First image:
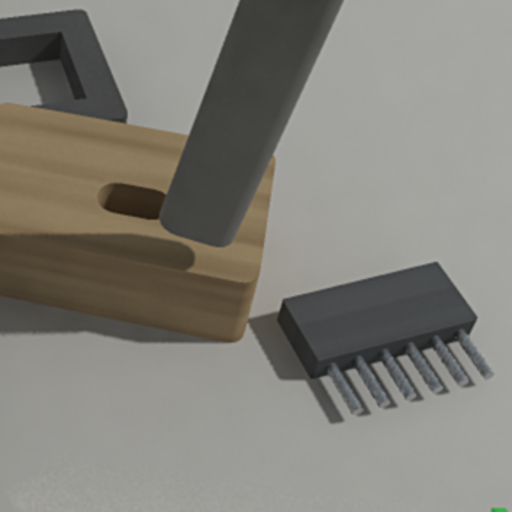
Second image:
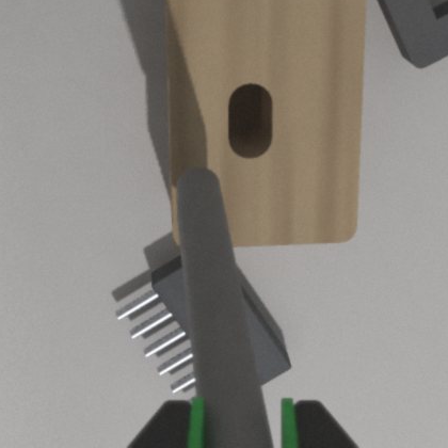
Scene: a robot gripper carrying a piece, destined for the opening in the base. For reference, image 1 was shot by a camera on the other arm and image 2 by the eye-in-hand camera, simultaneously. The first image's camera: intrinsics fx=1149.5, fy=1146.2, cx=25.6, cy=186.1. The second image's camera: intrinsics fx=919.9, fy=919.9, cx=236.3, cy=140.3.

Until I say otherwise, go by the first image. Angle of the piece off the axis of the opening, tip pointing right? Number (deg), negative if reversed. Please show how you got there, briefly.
Tip at (197, 225)
30 mm back along its center line: (251, 95)
If it were straight, that would be at (222, 90)
The difference has a component of 29.5 px right
At about 6.82 px/mm, that's 29.5 / 6.82 = 4.3 mm
Its rear end leans asin(4.3 / 30) = 8° that way, so its tip points left
Final answer: -8

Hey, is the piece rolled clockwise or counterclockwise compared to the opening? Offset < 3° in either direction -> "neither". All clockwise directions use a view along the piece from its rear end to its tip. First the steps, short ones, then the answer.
Across its tip, its midline runs from (159, 214) to (234, 236)
Matched to the opening, that would run from (159, 214) to (234, 236)
So it's rolled about 0°
Final answer: neither

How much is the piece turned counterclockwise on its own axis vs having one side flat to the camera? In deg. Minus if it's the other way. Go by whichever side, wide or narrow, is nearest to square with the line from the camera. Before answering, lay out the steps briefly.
Across its tip, its midline runs from (159, 214) to (234, 236)
Square to the camera, that would run from (161, 210) to (233, 240)
So it's rolled about 8° counterclockwise
Final answer: 8

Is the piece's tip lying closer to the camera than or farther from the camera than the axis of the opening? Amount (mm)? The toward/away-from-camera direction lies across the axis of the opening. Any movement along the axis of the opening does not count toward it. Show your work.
The first image: tip at (197, 225), opening at (134, 201)
The second image: tip at (198, 201), opening at (250, 121)
Let g be the gap along the axis, d the offset away from the first image's camera, and s the offset to the right in the first image
s ≈ 11.3 mm
In the first image it looks -2.8 mm out along the axis: 0.69 g + 0.72 d - 0.03 s = -2.8
In the second image it looks -13.4 mm across the axis (right is positive): 0.95 d - 0.32 s = -13.4
Solving: g = 7.2 mm, d = -10.3 mm
Final answer: closer, 10.3 mm
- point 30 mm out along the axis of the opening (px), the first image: (150, 73)
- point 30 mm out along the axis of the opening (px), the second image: (274, 178)
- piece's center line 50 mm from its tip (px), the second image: (229, 403)
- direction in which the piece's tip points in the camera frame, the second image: [-0.11, -0.43, 0.90]
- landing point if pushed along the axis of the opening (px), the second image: (195, 187)
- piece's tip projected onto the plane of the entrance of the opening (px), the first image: (191, 253)

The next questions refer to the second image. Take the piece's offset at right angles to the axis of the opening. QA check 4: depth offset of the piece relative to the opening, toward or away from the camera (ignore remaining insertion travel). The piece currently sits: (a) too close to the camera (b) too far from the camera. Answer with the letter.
b

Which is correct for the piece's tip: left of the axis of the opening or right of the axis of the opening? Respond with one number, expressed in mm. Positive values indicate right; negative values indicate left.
-12.3

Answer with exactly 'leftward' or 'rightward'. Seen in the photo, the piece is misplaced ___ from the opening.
leftward
